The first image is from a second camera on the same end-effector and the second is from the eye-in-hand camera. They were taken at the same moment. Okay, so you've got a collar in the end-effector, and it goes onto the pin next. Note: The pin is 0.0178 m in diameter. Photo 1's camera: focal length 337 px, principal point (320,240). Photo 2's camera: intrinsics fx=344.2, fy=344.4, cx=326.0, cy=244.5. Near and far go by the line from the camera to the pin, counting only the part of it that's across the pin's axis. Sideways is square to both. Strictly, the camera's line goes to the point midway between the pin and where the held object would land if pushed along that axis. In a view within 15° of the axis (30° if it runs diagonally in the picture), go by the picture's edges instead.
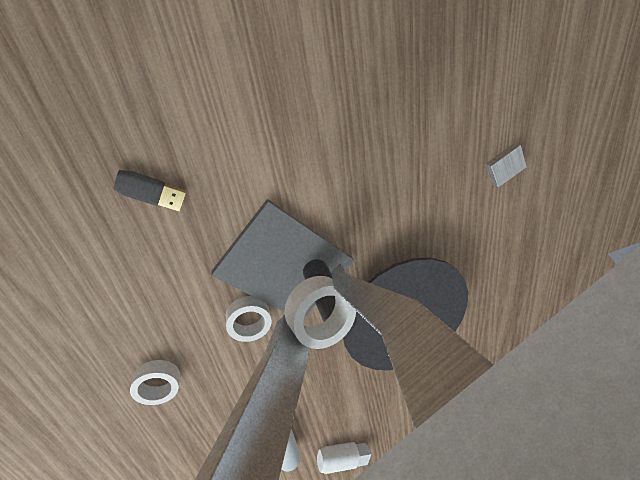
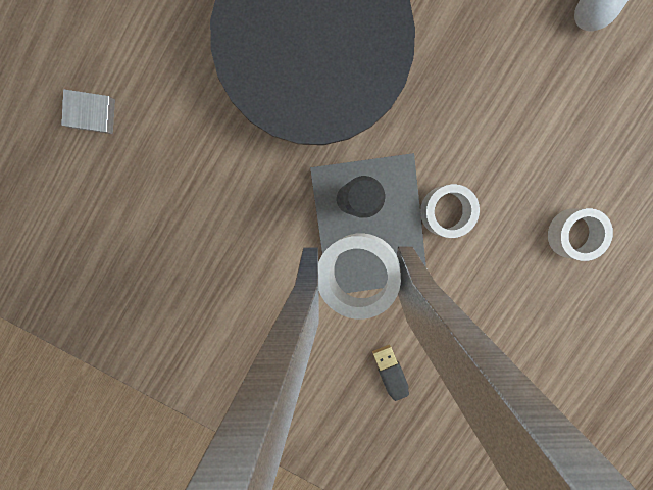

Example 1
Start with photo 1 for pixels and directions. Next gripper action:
Swing the collar's tail end 12° left and 5° farther from the camera, pivoting on its leading end. Shift the collar 8.5 mm right and 28.7 mm farther from the camera. Then push it straight on.
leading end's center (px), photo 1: (315,305)
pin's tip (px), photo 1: (342,325)
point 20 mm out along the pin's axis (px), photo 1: (355,351)
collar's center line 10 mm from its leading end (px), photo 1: (324,315)
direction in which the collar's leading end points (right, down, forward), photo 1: [-0.42, -0.27, 0.87]
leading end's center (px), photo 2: (360,271)
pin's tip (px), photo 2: (364,196)
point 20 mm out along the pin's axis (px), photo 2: (372,195)
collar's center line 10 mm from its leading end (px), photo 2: (358,276)
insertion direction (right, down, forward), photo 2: [-0.02, -0.12, 0.99]
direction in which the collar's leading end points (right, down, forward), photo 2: [0.20, -0.12, 0.97]
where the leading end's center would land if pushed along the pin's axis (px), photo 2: (358,267)
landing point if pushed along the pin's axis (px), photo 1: (310,295)
